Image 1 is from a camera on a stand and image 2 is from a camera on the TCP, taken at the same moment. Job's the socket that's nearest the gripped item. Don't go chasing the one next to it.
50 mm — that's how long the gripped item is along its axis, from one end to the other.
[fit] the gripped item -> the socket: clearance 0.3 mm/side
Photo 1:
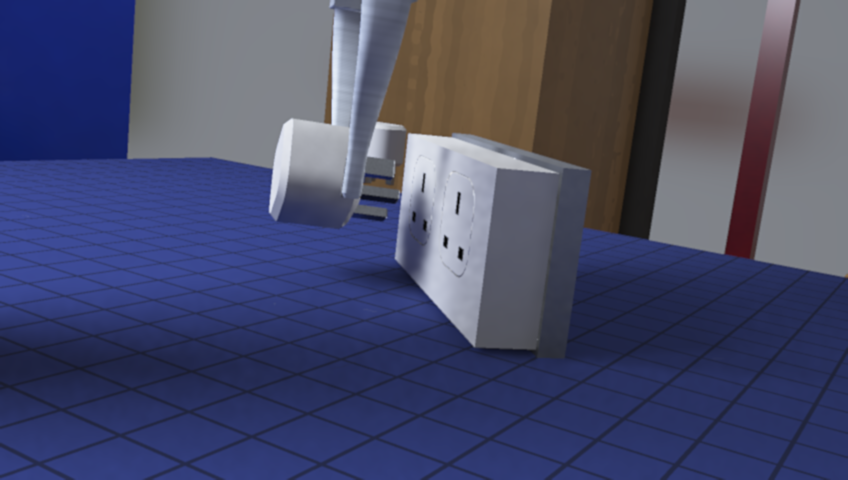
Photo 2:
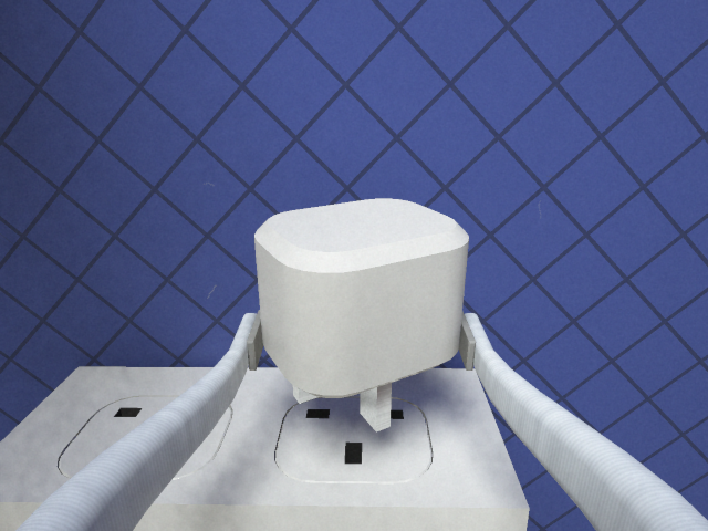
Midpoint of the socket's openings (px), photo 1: (421, 199)
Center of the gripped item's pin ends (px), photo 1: (392, 186)
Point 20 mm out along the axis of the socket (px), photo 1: (376, 196)
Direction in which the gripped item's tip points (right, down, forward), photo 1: [0.96, 0.12, 0.24]
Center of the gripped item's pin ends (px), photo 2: (360, 404)
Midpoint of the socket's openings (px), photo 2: (354, 434)
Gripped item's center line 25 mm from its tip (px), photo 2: (360, 320)
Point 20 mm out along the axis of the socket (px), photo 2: (353, 372)
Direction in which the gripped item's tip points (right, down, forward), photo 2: [0.00, 0.92, 0.38]
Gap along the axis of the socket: 13.1 mm
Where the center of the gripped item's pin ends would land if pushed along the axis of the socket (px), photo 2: (360, 445)
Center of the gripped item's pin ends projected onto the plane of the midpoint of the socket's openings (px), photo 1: (421, 188)
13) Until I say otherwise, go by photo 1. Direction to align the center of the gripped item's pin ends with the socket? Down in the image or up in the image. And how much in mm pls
4.8 mm down
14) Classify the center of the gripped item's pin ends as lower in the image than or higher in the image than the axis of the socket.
Higher
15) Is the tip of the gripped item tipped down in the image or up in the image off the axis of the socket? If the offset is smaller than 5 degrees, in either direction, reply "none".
none
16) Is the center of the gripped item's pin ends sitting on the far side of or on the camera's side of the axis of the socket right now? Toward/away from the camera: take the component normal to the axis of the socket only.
Far side
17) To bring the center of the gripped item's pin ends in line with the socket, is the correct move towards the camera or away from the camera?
Towards
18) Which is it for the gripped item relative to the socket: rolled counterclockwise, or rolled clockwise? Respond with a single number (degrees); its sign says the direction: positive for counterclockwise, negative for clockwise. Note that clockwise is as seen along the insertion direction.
30
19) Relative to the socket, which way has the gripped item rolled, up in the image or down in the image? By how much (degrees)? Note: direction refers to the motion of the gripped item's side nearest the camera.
30 degrees up
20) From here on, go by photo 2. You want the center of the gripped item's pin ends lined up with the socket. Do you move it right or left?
Left
